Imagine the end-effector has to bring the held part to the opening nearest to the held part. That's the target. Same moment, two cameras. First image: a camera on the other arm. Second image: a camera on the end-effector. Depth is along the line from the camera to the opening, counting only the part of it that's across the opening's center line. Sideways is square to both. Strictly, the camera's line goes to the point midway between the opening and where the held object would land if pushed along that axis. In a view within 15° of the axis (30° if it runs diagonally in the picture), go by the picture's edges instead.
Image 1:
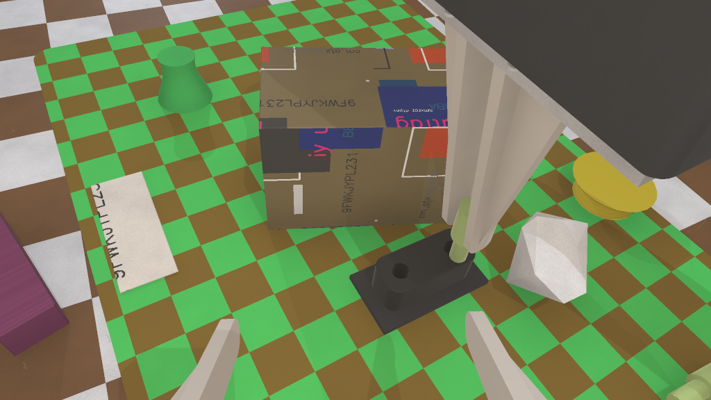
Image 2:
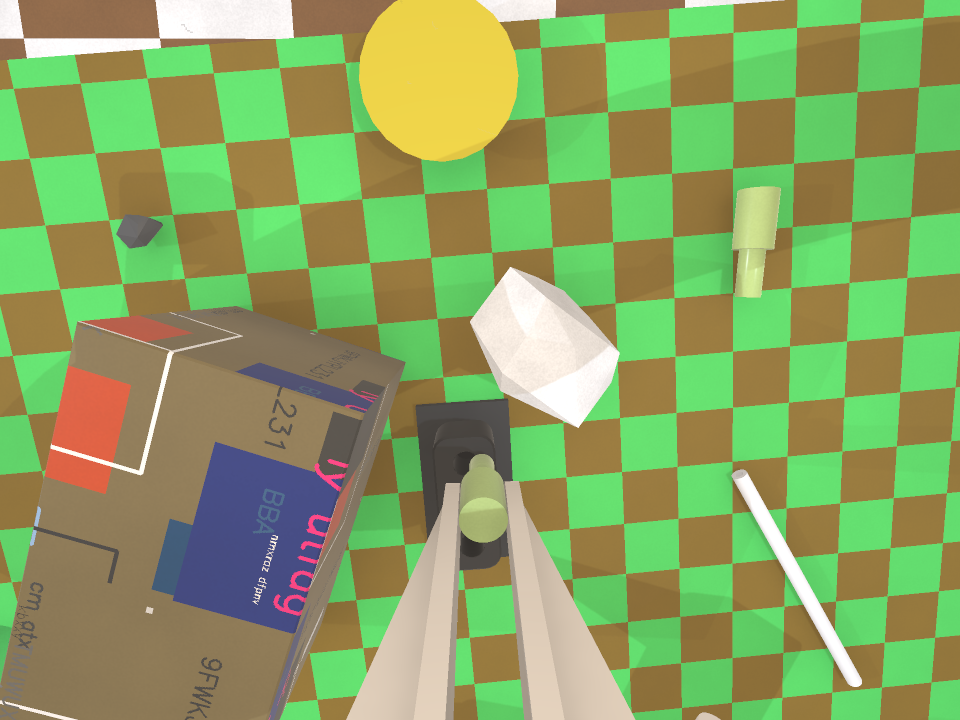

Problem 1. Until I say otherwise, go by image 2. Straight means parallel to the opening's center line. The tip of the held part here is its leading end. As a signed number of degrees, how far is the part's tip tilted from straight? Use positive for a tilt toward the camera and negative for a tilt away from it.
+2°
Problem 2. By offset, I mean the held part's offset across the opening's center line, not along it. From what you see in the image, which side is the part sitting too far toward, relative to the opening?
The right
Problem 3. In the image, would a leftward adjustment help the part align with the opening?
Yes
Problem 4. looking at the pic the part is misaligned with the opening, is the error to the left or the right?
to the right
